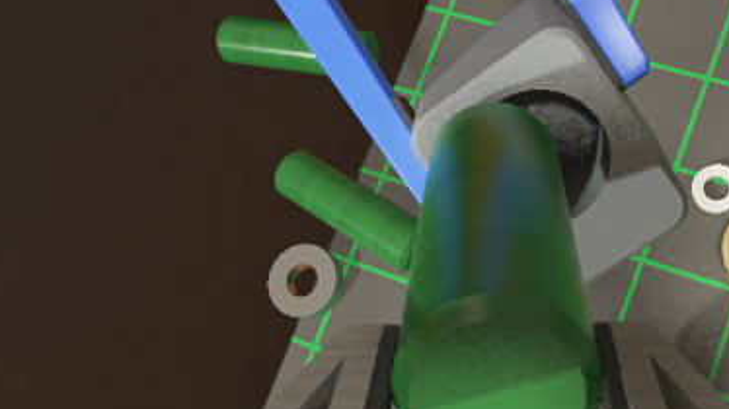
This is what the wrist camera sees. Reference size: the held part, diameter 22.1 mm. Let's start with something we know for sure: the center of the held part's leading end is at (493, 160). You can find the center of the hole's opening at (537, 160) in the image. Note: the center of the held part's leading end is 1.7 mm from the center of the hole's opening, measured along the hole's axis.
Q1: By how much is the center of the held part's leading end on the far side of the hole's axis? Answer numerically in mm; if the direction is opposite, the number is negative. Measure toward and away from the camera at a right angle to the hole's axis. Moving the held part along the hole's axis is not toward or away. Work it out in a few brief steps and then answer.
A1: Leading end at (493, 160), hole at (537, 160)
Gap along the axis ≈ 1.7 mm
Pushed straight in, it lands at (493, 157)
Its miss has a component of 6.7 px towards the camera
Scale that way ≈ 5.43 px/mm
Offset = 6.7 / 5.43 = 1.2 mm
Answer: -1.2
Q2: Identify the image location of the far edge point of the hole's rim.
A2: (542, 228)
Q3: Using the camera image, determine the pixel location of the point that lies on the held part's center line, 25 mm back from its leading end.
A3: (494, 213)
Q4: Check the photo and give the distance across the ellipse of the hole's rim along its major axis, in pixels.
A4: 146
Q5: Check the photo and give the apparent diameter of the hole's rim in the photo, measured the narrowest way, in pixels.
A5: 138
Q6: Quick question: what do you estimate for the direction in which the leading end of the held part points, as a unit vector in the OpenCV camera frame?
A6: [0.00, -0.40, 0.92]
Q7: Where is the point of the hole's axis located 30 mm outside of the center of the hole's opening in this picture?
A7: (546, 223)
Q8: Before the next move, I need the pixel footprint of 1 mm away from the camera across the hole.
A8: 5.4
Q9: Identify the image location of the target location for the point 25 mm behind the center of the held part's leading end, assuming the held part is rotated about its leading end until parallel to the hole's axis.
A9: (493, 211)
